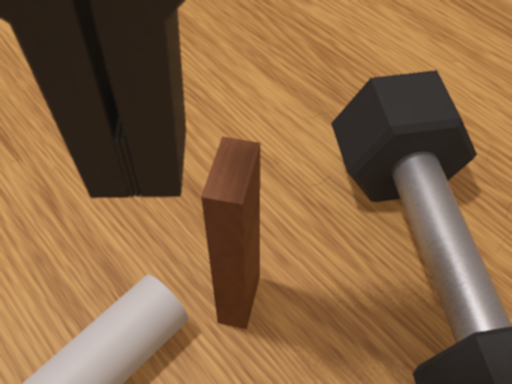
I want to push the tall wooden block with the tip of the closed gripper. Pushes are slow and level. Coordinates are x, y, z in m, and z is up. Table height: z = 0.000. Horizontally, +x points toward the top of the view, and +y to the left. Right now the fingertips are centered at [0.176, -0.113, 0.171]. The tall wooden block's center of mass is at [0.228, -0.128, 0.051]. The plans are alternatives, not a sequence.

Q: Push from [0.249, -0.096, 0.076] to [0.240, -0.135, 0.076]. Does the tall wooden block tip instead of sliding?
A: Yes

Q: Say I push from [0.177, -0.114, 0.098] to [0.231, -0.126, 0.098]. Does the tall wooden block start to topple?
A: Yes.
